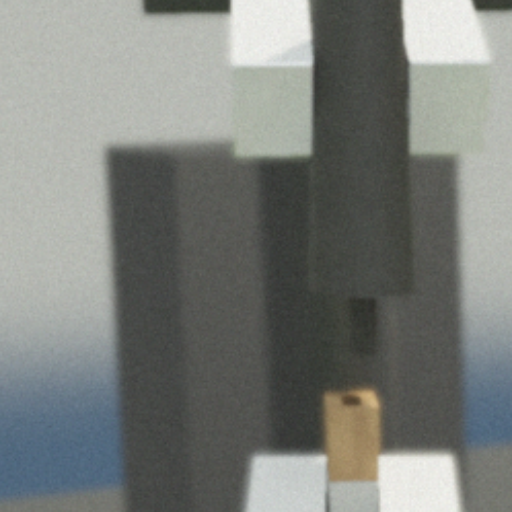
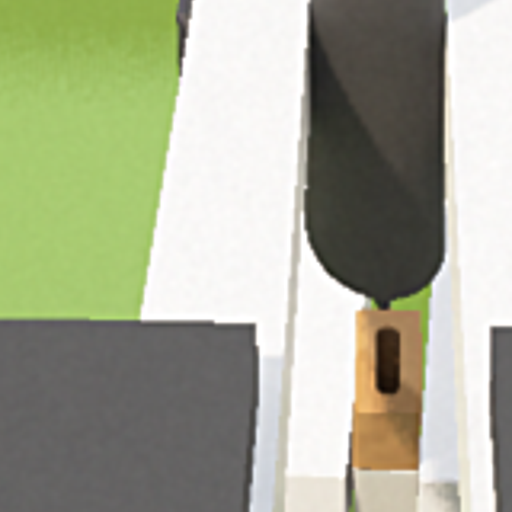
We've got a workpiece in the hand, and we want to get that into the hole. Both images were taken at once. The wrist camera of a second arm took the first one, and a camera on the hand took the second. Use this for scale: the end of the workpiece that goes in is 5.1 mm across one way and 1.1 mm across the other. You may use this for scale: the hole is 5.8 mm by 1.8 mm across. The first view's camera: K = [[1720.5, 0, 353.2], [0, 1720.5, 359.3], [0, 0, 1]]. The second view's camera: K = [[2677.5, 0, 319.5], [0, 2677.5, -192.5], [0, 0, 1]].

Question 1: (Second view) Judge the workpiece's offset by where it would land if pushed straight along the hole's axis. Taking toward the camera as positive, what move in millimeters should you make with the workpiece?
2.8 mm
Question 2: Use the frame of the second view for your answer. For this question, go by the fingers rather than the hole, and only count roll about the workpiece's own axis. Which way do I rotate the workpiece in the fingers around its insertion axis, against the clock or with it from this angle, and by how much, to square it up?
With the clock, 20°
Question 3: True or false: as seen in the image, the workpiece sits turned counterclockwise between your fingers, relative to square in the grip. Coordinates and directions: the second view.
True
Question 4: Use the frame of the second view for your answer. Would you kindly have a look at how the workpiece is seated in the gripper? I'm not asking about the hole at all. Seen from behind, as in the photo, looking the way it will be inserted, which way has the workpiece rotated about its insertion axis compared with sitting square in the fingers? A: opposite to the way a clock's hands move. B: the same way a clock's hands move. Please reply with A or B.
A
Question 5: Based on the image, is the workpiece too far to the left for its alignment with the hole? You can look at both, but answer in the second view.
Yes
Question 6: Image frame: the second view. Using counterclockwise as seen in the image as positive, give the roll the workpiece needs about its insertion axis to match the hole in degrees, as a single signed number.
-20
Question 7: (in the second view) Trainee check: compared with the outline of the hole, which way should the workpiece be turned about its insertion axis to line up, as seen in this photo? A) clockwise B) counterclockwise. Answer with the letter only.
A
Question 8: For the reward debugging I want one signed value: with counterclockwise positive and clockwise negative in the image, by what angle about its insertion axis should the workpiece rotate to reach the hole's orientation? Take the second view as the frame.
-20°
